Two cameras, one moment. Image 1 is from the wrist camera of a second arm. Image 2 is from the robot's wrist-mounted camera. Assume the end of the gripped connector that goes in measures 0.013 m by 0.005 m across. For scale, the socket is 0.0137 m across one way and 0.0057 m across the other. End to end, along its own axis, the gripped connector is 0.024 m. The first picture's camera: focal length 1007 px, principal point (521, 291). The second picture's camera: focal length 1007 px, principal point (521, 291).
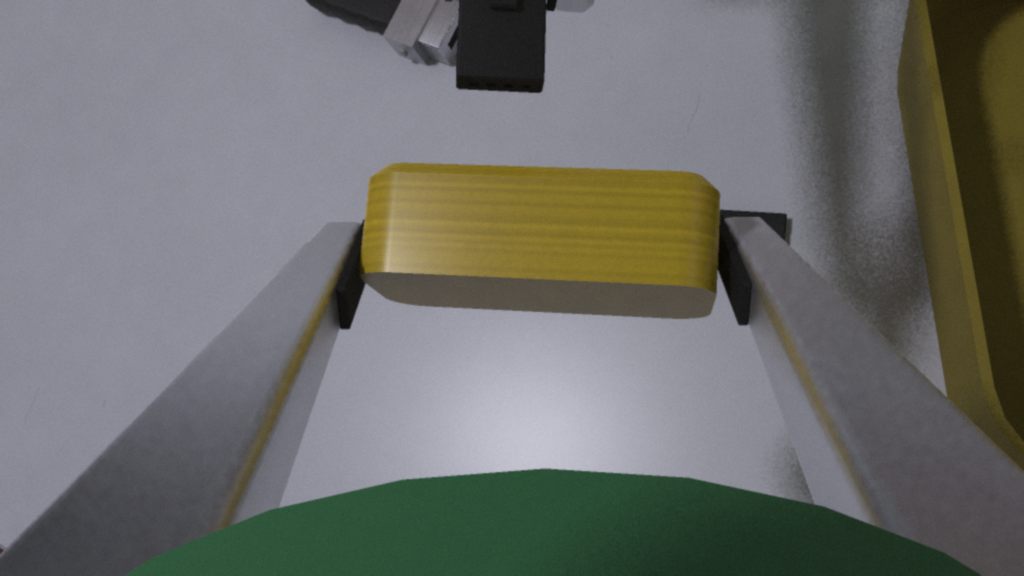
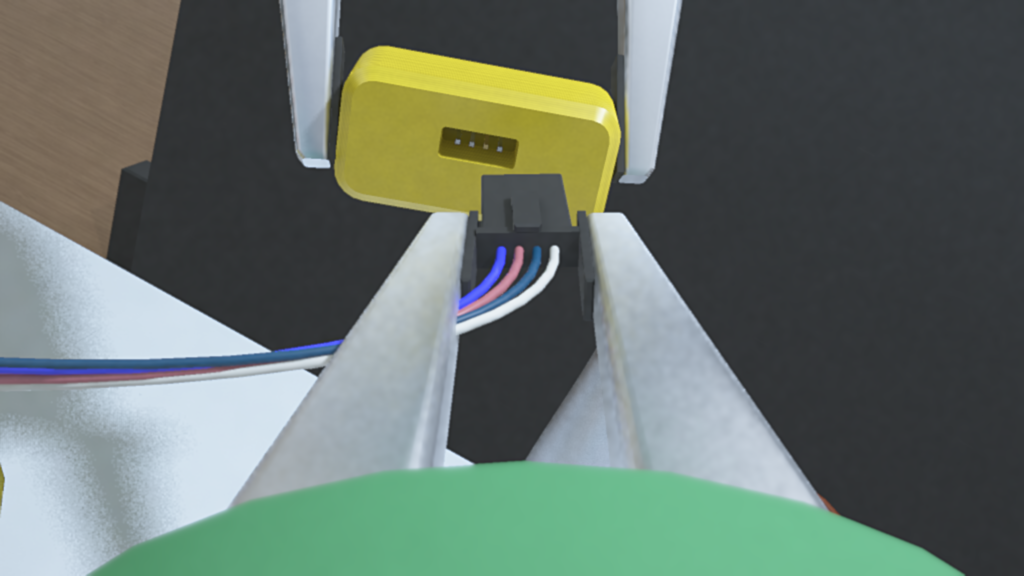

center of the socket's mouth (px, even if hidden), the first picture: (544, 185)
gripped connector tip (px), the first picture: (499, 85)
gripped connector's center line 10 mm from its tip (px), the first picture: (501, 22)
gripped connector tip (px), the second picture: (521, 187)
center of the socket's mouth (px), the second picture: (478, 148)
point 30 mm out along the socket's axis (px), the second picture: (469, 214)
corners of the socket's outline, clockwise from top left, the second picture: (442, 125), (519, 139), (514, 170), (437, 156)
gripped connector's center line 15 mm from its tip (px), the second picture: (525, 225)
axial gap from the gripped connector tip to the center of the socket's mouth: 15 mm
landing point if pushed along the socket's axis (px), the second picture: (522, 156)
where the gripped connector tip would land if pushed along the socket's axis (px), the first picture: (491, 184)
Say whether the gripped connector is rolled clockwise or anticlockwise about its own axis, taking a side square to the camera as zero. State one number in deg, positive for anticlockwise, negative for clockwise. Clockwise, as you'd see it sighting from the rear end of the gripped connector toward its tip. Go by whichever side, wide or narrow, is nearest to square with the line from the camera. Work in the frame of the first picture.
1
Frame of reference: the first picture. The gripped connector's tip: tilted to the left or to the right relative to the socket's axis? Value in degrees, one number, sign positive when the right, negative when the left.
3
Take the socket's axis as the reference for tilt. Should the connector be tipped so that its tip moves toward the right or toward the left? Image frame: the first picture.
Its tip should move toward the left.
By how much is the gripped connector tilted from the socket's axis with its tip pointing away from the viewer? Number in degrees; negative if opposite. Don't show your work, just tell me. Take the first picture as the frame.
0
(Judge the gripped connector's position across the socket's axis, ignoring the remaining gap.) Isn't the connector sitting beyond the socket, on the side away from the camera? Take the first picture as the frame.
Yes
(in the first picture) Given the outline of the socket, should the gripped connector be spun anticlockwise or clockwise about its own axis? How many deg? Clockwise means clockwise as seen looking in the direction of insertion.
10° clockwise
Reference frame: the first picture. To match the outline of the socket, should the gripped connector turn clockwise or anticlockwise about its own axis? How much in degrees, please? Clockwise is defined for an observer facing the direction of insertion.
10° clockwise
